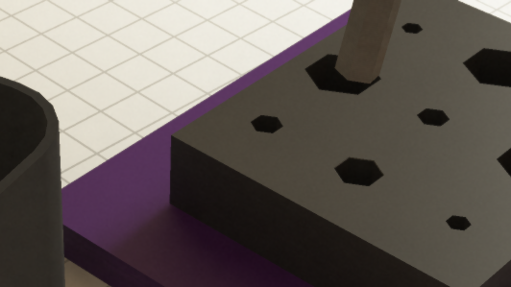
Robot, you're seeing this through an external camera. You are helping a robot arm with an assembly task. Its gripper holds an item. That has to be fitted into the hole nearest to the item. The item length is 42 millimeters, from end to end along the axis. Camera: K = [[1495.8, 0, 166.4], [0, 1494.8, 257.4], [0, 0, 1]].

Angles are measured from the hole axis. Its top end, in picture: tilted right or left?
right
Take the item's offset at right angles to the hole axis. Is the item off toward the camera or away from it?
toward
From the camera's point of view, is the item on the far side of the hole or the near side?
The near side
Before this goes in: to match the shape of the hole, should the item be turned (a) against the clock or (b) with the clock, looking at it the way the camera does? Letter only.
b
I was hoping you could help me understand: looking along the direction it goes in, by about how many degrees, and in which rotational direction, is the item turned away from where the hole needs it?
10° counterclockwise
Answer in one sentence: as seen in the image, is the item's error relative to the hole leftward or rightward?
Its error is leftward.
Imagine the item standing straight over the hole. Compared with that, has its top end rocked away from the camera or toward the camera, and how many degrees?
Away from the camera, 3 degrees.
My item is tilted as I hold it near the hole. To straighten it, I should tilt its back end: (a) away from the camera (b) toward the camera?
b
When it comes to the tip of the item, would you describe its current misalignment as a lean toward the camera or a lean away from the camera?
Toward
